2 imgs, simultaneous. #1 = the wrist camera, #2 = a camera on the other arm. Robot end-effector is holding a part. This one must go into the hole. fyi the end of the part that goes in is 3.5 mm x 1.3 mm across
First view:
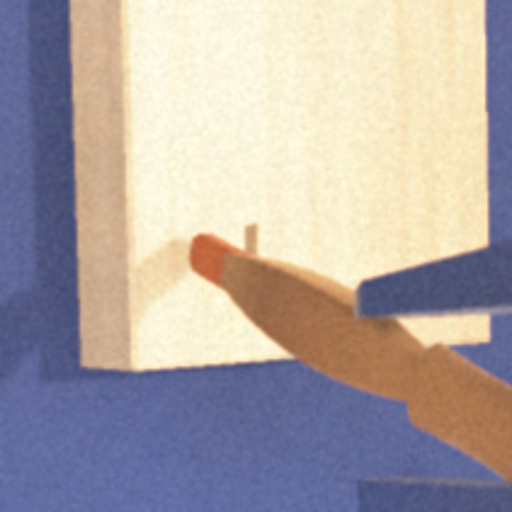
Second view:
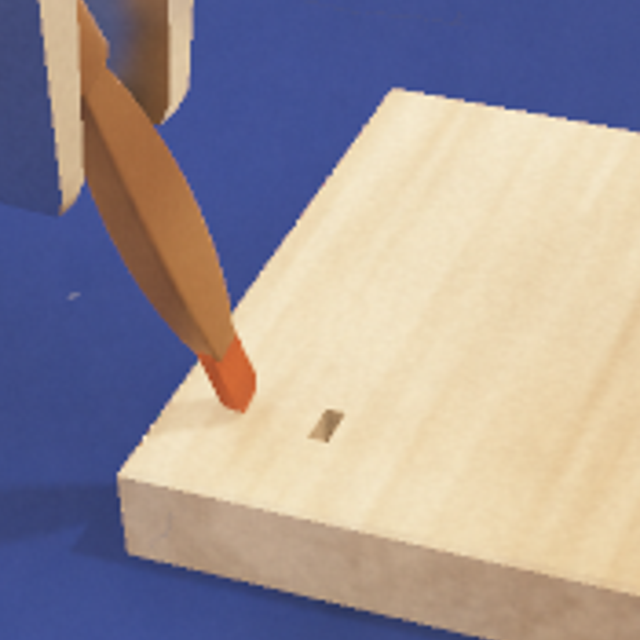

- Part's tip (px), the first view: (193, 247)
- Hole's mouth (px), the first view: (251, 245)
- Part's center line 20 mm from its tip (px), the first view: (316, 319)
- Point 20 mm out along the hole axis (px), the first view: (413, 240)
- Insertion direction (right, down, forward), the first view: [-0.47, -0.04, 0.88]
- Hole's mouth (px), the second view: (326, 425)
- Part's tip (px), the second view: (246, 402)
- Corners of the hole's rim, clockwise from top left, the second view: (326, 408), (346, 413), (327, 442), (307, 437)
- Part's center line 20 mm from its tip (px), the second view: (157, 226)
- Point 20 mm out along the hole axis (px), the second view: (314, 200)
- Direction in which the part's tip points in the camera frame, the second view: [0.24, 0.49, 0.84]
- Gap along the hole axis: 0.5 mm
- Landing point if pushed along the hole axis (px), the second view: (246, 407)
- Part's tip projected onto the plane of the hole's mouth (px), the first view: (190, 247)
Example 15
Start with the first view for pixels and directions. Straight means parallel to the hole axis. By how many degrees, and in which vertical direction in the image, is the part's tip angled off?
17° up
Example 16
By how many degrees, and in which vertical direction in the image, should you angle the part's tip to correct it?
17° down
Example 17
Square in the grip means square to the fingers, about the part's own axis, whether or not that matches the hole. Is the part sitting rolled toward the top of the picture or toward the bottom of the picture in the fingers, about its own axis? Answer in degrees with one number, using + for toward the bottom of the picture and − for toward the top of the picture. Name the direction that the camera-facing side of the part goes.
-2
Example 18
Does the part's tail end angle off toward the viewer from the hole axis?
Yes
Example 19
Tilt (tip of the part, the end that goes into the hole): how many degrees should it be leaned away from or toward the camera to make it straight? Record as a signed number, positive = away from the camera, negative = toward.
-9°
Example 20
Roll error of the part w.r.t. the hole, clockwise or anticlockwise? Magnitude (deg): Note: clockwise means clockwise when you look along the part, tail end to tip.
4° clockwise
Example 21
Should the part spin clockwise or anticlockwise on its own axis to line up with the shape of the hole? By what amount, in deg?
4° anticlockwise
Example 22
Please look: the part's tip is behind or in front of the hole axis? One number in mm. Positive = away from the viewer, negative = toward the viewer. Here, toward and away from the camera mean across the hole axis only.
-6.8
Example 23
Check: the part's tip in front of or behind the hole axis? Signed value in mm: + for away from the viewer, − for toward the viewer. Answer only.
-6.8
